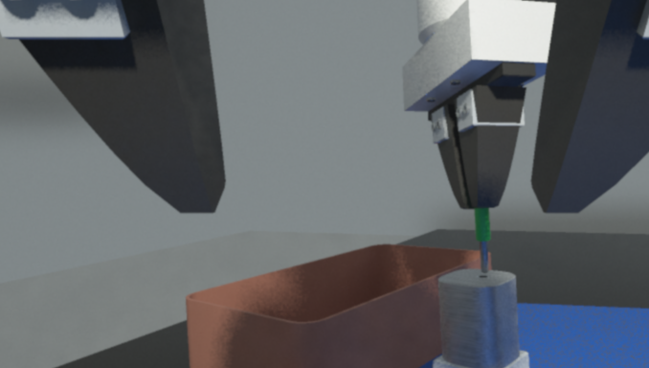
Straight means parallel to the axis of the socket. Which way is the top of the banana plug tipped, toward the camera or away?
toward
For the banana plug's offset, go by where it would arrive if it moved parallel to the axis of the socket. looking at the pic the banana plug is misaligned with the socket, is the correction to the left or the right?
to the left
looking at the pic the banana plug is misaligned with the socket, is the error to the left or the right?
to the right
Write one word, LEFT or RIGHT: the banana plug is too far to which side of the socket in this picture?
RIGHT
